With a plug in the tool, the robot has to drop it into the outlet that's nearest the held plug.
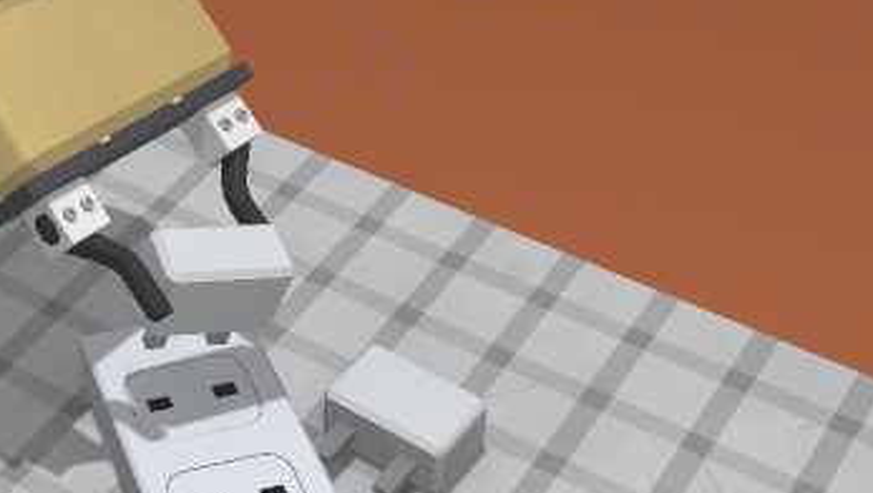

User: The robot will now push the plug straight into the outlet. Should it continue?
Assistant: No. Tilt the plug's top 16° left and 5° to the far side, pivoting on its bottom. Shift the plug 3 mm right and 9 mm to the near side. Then push it straight in.

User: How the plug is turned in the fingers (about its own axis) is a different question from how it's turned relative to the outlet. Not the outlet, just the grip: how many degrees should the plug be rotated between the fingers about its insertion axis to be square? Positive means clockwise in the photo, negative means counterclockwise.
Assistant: -29°

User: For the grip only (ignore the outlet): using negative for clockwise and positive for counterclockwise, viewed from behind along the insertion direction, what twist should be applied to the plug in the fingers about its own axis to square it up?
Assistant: 29°
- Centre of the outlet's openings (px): [192, 396]
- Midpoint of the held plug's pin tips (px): [183, 342]
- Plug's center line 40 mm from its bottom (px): [219, 261]
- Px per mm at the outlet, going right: 3.1
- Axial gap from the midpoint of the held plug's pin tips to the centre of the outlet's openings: 15 mm
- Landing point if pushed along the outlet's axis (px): [183, 376]
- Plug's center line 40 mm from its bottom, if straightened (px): [183, 249]
